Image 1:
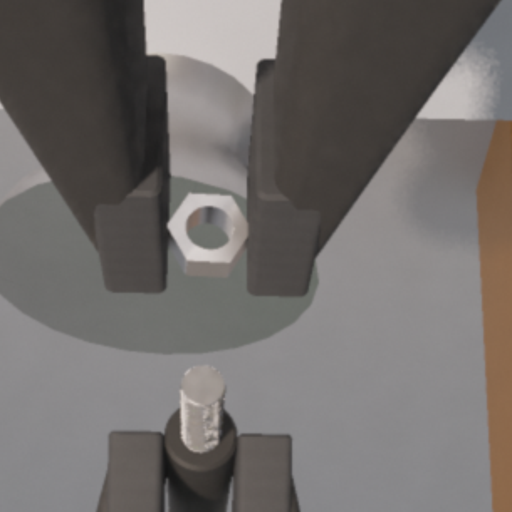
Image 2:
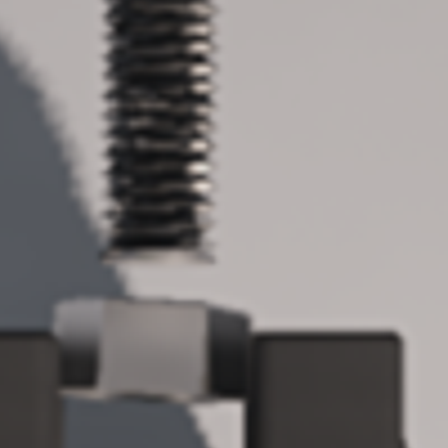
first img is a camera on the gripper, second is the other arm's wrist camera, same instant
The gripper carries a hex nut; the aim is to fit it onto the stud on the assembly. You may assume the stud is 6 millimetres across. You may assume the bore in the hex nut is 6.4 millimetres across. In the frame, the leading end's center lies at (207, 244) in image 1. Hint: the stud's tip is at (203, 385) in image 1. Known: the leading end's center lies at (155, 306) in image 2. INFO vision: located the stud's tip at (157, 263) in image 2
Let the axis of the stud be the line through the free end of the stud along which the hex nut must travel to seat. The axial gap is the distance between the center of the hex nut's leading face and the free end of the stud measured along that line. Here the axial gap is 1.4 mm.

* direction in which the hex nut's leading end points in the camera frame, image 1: [-0.10, 0.28, 0.96]
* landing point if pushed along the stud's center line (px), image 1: (206, 249)
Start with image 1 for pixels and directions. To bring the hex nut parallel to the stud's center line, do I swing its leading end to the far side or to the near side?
near side
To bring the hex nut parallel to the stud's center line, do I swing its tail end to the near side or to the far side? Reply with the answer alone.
far side
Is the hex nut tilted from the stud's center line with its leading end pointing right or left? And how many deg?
3° left
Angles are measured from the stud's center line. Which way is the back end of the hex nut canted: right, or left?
It's canted right.
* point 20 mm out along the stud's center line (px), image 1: (206, 319)
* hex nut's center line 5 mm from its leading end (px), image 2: (150, 395)
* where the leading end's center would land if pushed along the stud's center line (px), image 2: (155, 281)
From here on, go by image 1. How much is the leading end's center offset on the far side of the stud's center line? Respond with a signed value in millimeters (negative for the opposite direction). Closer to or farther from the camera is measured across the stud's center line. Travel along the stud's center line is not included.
20.0
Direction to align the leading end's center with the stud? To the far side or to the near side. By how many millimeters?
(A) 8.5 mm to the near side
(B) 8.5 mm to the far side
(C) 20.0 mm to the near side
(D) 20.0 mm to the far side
C
